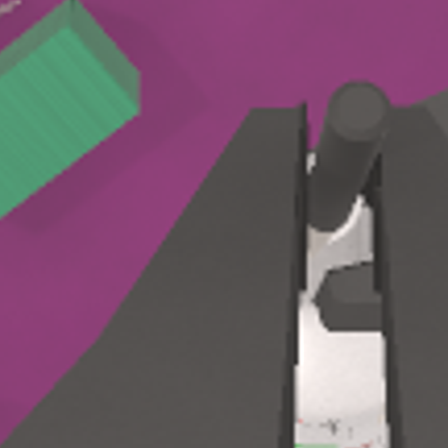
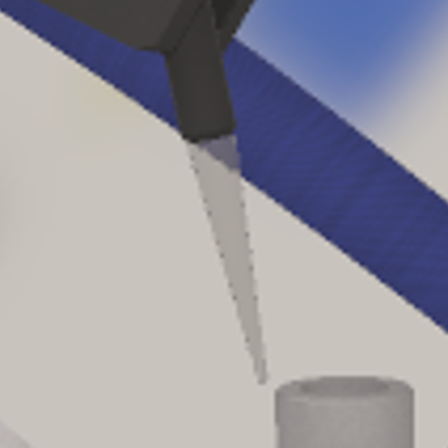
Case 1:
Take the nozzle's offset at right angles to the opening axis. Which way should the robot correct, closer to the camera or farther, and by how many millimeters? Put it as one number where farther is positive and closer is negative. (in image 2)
-4 mm
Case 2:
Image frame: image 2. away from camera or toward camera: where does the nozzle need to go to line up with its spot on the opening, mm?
toward camera, 4 mm
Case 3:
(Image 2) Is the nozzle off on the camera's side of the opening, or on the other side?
the other side
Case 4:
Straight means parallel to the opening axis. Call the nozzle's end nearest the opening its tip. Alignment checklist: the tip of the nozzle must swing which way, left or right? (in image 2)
left
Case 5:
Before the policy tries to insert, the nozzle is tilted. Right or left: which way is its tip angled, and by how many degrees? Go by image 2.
Right, 10.5 degrees
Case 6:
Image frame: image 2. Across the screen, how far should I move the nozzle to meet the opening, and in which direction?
10 mm to the right
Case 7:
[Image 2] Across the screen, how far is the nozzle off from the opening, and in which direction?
10 mm to the left
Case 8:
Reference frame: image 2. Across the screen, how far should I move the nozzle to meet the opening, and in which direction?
10 mm to the right
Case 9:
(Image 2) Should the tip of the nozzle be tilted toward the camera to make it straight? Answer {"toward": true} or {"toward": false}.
{"toward": true}
